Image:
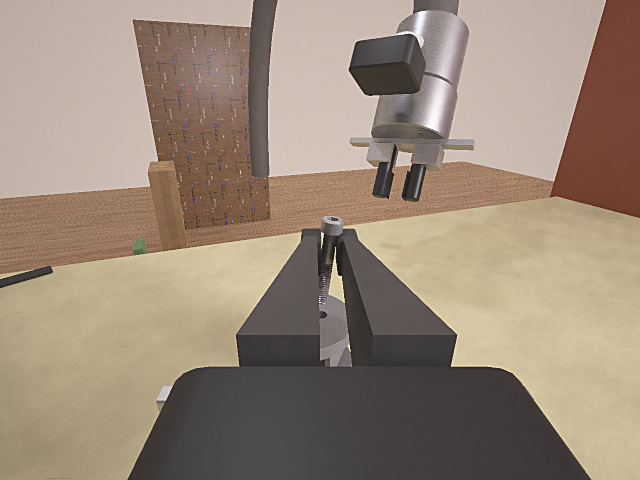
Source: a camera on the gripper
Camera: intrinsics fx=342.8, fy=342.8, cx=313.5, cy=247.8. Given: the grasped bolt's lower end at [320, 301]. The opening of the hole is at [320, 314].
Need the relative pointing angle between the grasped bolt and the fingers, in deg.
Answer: 90.4 deg
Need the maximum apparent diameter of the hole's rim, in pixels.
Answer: 13 px
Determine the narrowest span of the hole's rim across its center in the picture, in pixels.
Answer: 8 px
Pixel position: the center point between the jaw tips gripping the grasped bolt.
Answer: [328, 244]
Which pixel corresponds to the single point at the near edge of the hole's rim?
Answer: [320, 318]
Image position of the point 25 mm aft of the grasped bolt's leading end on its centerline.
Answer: [326, 264]
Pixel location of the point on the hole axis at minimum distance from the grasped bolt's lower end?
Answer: [320, 301]
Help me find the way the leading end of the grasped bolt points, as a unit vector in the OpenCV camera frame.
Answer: [-0.12, 0.91, 0.40]
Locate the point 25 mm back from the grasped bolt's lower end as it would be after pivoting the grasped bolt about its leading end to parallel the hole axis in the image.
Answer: [321, 264]
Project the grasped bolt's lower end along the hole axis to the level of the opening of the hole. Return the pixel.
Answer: [320, 314]
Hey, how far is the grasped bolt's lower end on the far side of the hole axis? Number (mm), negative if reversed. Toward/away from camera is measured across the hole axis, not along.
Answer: 0
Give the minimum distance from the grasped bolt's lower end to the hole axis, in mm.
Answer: 0 mm
